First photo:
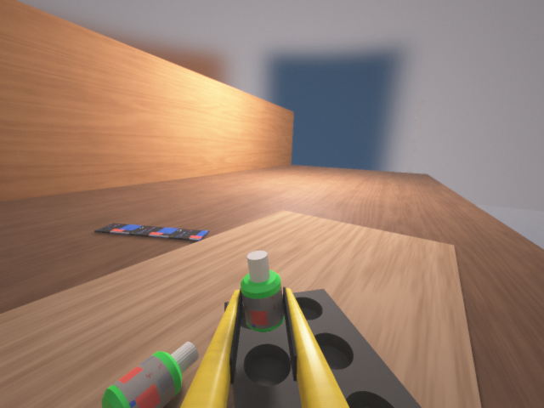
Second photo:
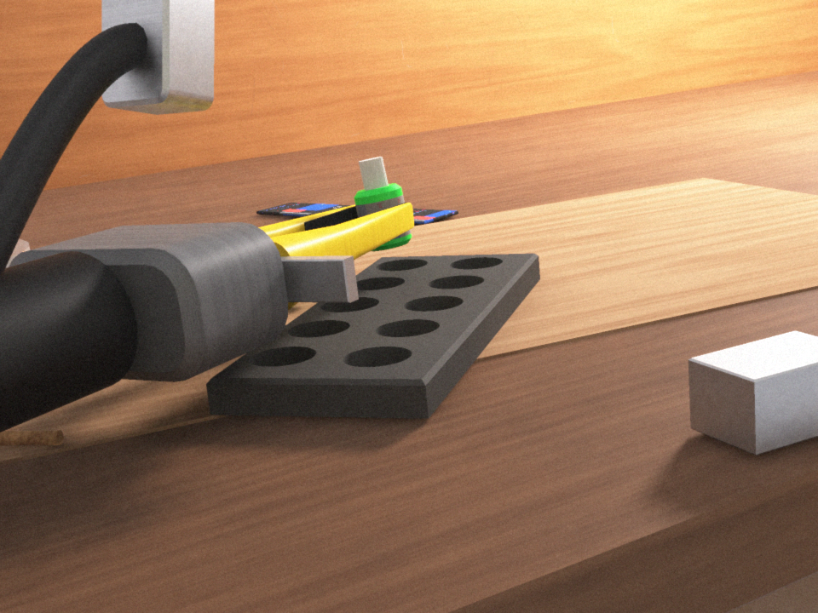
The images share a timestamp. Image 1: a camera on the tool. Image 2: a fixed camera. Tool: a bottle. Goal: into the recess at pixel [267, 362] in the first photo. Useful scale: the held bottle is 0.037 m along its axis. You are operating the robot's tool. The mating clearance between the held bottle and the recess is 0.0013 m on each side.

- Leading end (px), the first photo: x=265, y=320
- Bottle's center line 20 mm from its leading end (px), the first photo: x=261, y=286
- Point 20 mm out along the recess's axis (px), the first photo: x=268, y=327
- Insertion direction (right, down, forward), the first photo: [-0.03, 0.97, 0.23]
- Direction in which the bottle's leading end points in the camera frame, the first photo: [0.11, 0.97, 0.23]
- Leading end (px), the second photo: x=389, y=246
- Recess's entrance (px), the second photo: x=377, y=283
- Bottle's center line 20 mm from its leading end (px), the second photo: x=379, y=199
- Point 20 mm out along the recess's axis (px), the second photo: x=372, y=235
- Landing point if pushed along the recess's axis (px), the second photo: x=392, y=275
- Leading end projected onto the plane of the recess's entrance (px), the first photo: x=265, y=340
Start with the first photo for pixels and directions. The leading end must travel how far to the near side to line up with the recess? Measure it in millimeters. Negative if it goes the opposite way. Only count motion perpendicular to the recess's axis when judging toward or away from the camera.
13.4
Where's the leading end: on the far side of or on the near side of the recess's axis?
Far side
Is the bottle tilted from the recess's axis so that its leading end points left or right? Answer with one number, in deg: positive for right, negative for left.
8
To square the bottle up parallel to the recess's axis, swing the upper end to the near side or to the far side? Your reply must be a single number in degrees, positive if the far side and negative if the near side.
0
